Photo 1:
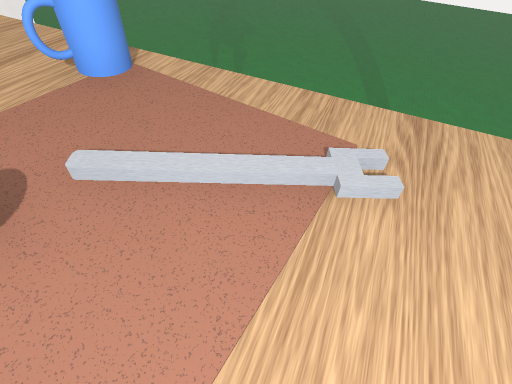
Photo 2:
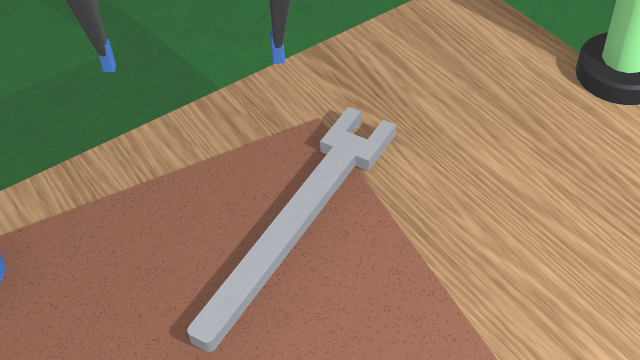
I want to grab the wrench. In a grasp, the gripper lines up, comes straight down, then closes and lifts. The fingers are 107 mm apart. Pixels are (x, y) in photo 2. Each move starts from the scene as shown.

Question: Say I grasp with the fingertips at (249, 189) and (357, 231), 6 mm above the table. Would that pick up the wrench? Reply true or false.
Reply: true

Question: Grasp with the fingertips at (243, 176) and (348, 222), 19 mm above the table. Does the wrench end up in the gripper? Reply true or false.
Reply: false

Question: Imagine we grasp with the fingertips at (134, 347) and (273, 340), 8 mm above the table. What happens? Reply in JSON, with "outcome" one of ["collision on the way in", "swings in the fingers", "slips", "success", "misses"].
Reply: {"outcome": "slips"}

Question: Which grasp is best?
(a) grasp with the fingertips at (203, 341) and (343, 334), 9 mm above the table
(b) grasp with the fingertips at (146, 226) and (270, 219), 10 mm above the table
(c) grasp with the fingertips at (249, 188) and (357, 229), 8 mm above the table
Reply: (c)

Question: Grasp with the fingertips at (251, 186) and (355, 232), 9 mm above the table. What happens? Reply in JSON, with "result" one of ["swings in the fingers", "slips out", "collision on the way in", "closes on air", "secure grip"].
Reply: {"result": "secure grip"}

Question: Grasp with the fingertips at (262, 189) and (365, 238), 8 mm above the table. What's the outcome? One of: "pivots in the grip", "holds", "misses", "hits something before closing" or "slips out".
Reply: holds
